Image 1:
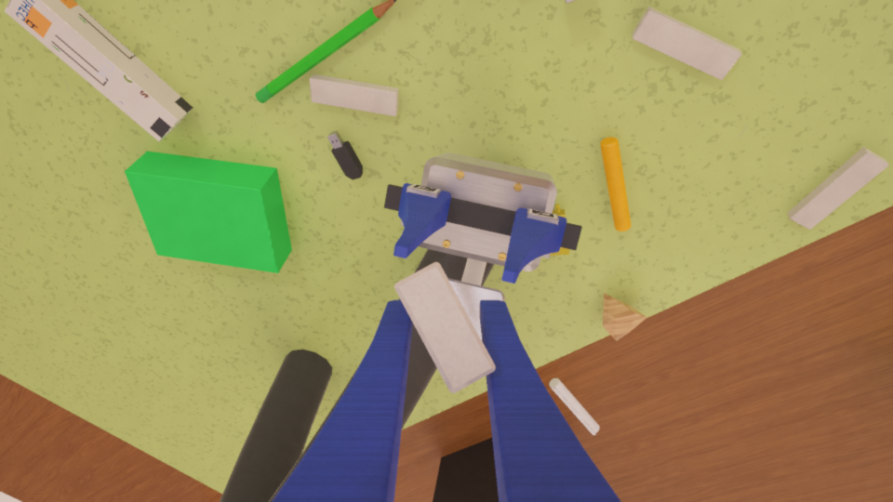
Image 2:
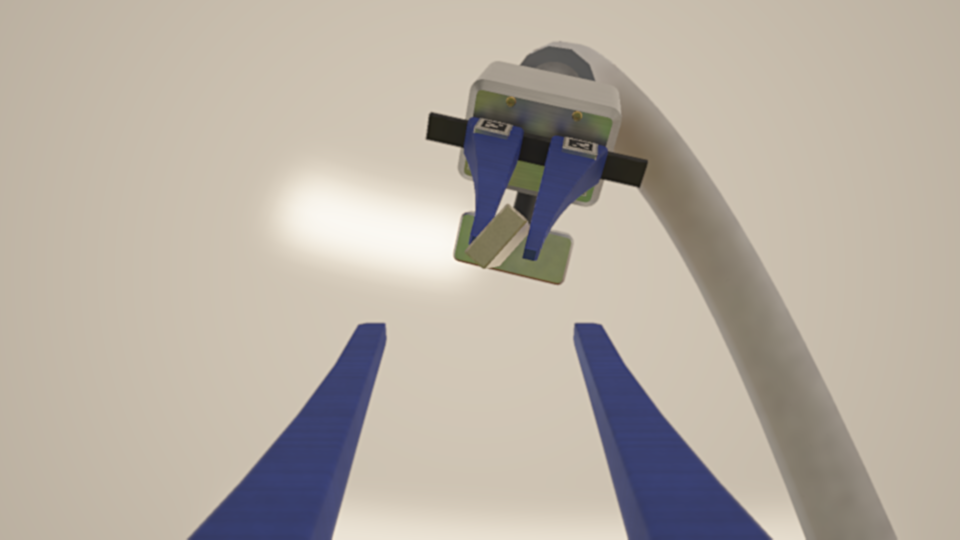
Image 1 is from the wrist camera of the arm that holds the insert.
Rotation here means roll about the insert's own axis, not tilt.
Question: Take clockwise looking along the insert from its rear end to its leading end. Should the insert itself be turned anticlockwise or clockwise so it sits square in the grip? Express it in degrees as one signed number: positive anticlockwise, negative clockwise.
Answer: -29
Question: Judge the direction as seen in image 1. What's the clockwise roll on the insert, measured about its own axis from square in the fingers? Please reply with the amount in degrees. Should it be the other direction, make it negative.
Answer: -29
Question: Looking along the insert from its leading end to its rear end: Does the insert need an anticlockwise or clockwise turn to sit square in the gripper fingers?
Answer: Anticlockwise
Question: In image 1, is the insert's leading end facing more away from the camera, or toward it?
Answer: Away
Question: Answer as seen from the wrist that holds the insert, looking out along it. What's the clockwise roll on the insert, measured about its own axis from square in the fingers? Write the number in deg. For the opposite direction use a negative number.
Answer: -29
